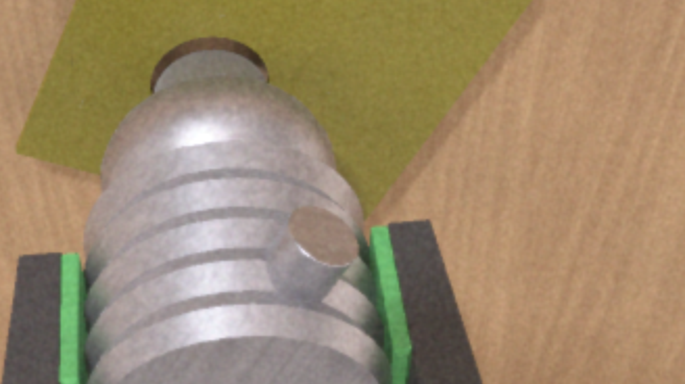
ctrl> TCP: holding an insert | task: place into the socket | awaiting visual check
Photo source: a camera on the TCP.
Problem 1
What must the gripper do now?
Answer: It's lined up and straight, so slide it straight in.
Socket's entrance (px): (210, 84)
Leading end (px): (210, 92)
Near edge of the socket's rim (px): (205, 37)
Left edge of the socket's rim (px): (150, 89)
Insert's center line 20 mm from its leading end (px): (220, 196)
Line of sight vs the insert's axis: 42 degrees
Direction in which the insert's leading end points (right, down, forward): [-0.08, -0.80, 0.59]
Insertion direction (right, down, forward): [-0.07, -0.80, 0.59]
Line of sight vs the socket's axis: 41 degrees
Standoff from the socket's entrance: 1.3 mm
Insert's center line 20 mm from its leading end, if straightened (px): (219, 197)
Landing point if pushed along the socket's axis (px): (210, 86)
